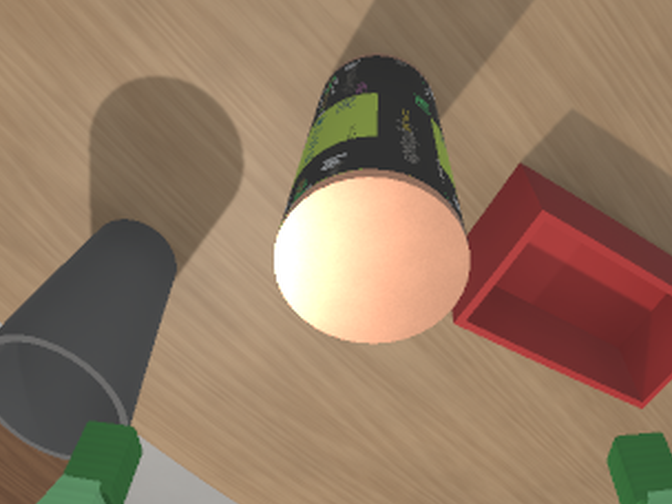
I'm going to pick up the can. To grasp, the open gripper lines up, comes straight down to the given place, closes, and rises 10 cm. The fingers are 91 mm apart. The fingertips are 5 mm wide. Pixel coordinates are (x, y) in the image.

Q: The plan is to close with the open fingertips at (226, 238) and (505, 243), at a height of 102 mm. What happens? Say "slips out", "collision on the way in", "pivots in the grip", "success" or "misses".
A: success
